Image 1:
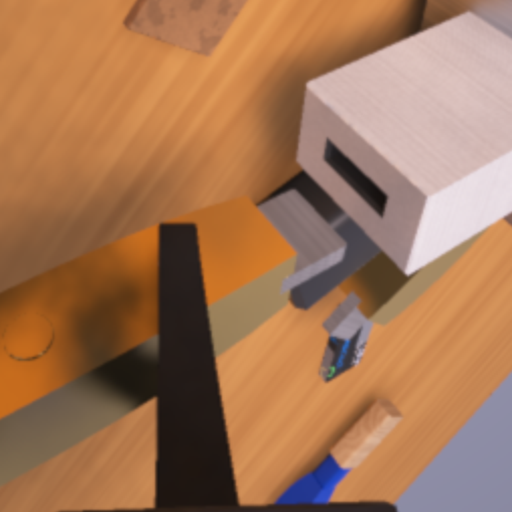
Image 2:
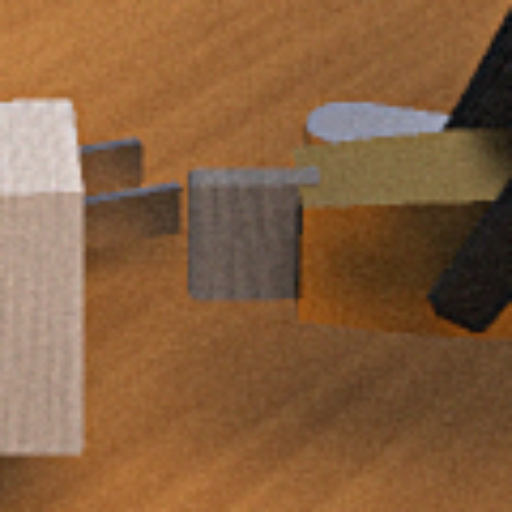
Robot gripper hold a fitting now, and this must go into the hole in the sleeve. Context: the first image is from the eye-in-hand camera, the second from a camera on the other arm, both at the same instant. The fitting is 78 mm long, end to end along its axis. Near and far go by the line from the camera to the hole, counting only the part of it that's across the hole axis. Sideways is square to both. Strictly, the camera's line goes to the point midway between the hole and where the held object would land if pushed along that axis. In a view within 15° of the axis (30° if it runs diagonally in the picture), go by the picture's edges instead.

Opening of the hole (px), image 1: (354, 176)
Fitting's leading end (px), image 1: (318, 222)
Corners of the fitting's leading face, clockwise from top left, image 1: (295, 189), (346, 243), (343, 257), (293, 203)
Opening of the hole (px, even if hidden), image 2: (78, 274)
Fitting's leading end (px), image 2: (189, 234)
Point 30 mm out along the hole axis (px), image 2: (386, 268)
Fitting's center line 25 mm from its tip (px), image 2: (449, 232)
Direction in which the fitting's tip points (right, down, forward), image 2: [-1.00, 0.01, 0.09]
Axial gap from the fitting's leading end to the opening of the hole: 10.8 mm
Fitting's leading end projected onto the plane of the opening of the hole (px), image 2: (78, 236)
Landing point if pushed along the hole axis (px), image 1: (370, 194)
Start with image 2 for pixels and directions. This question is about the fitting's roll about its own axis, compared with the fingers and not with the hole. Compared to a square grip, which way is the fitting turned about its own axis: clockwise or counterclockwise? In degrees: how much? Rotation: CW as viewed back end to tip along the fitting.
0°
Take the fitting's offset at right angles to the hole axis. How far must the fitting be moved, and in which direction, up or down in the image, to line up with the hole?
3.7 mm down
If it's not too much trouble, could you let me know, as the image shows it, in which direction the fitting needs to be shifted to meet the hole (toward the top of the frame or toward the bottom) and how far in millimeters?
Toward the bottom of the frame, 3.7 mm
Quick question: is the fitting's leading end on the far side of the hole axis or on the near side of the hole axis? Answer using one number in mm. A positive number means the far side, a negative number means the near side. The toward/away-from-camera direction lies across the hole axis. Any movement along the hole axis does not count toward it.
-1.6
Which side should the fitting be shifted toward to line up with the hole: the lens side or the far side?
the far side
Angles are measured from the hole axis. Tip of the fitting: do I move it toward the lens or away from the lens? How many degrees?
Toward the lens, 2°
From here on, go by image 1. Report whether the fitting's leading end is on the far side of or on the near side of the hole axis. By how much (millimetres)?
Near side, 1.7 mm
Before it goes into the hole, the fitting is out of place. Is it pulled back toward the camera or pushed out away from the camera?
Pulled back
